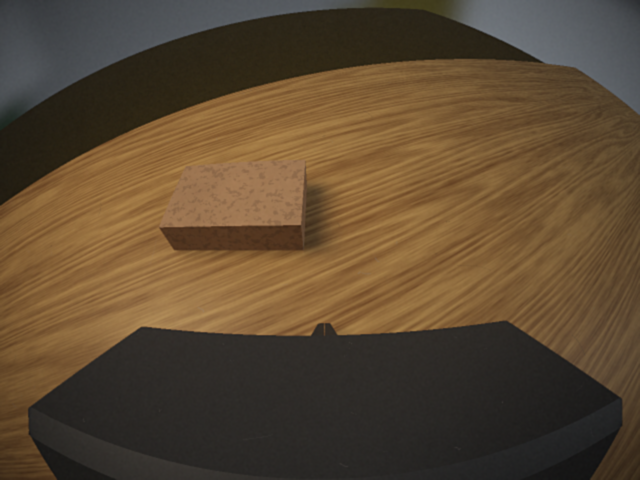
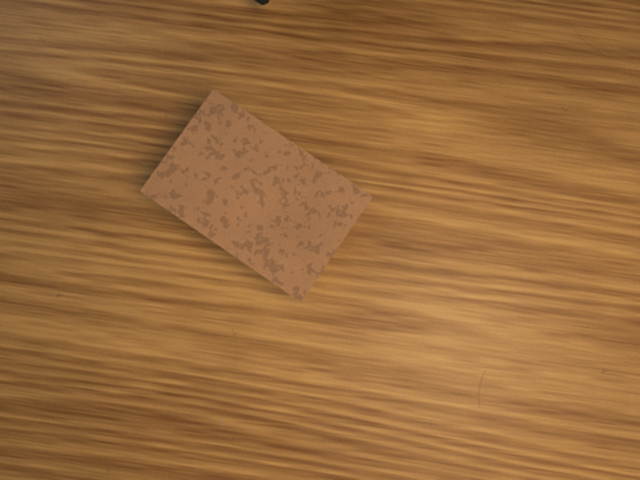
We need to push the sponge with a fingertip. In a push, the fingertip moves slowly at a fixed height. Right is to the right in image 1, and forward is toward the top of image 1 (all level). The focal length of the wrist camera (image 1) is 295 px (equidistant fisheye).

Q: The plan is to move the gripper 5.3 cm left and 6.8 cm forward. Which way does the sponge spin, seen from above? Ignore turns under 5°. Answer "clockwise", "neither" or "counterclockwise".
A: neither

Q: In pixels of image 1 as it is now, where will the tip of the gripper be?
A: [243, 227]
